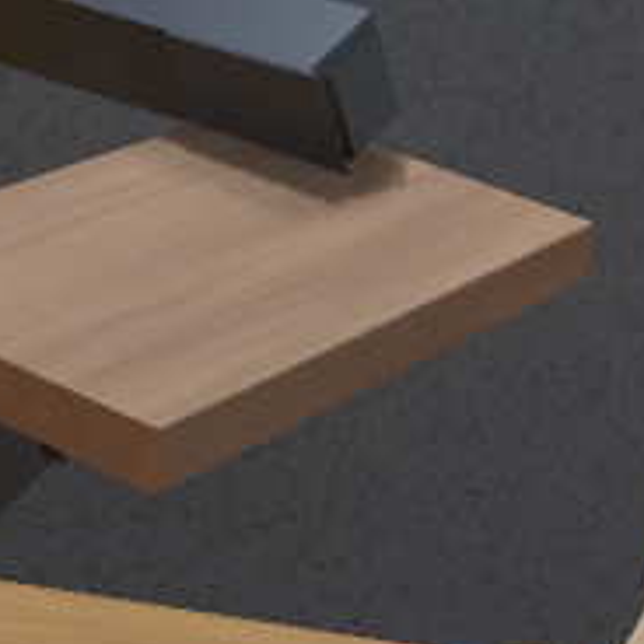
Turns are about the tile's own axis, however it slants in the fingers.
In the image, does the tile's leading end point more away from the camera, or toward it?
toward
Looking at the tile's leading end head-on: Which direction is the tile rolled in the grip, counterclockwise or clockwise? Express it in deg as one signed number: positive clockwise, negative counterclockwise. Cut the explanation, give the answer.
23
